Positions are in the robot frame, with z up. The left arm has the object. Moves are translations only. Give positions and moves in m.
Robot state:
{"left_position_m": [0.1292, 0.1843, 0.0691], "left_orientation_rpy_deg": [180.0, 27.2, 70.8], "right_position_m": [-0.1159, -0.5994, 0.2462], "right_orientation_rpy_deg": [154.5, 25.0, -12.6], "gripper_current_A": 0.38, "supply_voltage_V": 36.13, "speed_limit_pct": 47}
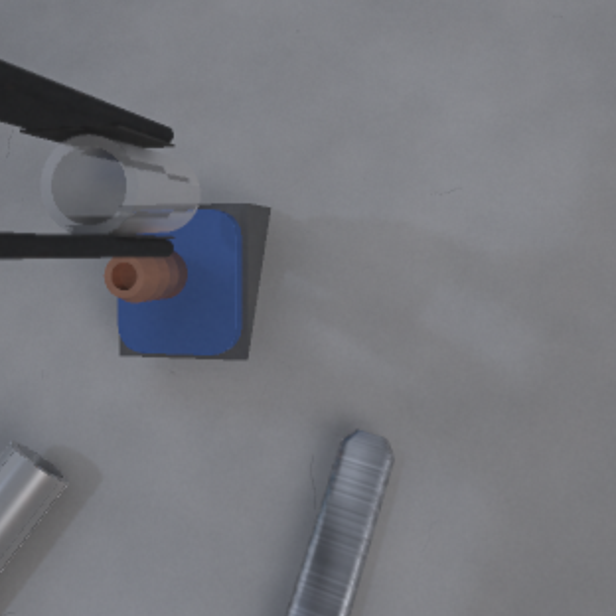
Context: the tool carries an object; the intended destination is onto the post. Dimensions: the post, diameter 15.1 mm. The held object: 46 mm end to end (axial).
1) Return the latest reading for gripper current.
0.38 A
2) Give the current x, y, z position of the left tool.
[0.1292, 0.1843, 0.0691]
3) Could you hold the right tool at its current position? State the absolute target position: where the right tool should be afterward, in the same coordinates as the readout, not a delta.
[-0.1159, -0.5994, 0.2462]
